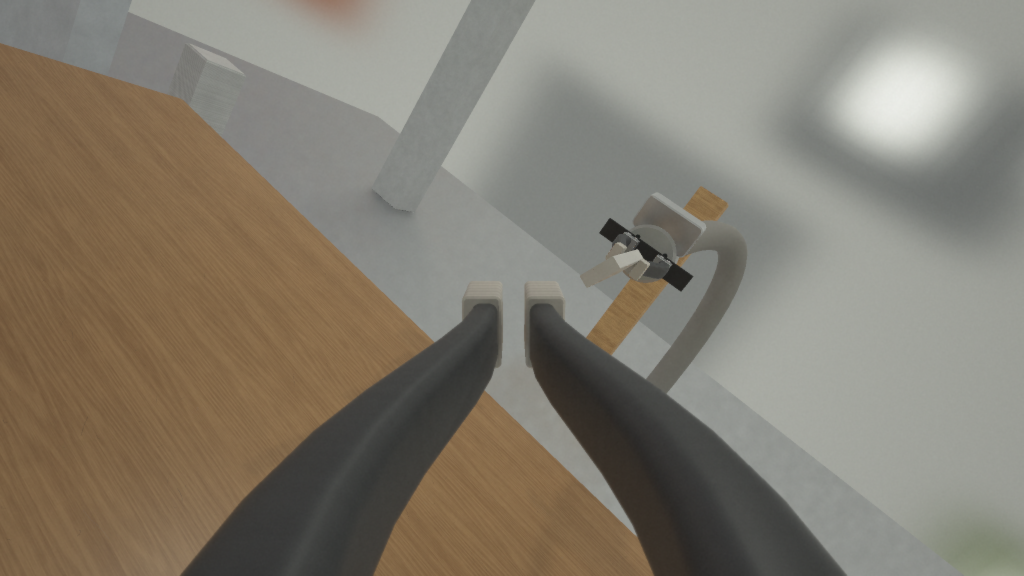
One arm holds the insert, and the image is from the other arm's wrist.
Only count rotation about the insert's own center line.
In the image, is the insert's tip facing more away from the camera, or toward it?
toward
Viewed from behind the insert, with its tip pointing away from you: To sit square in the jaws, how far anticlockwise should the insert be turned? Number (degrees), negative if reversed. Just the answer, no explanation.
-23.4
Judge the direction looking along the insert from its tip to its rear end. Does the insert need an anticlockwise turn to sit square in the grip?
yes
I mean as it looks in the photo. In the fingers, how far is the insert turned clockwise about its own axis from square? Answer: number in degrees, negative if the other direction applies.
23.4
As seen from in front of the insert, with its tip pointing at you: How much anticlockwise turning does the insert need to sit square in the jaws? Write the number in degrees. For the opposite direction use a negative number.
23.4
